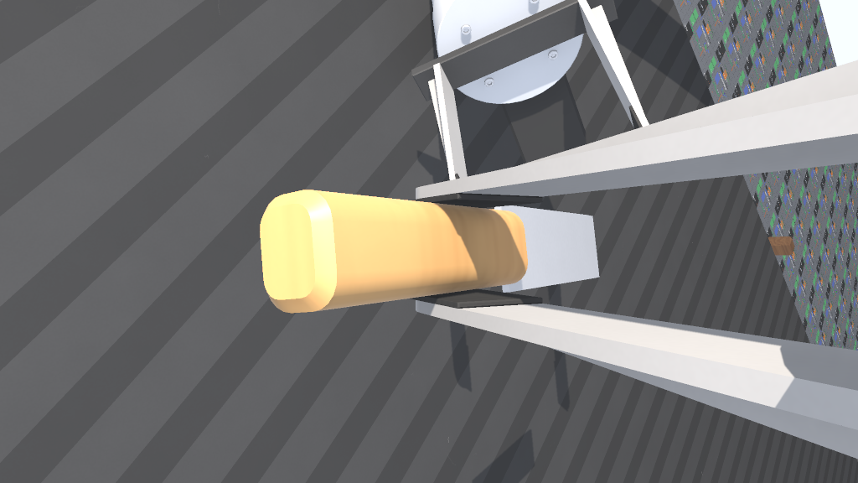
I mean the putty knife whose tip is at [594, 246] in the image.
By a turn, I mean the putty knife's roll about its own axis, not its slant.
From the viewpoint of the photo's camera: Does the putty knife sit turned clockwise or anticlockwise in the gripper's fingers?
Anticlockwise
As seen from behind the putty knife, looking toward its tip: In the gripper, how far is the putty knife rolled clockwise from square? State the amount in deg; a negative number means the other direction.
-6
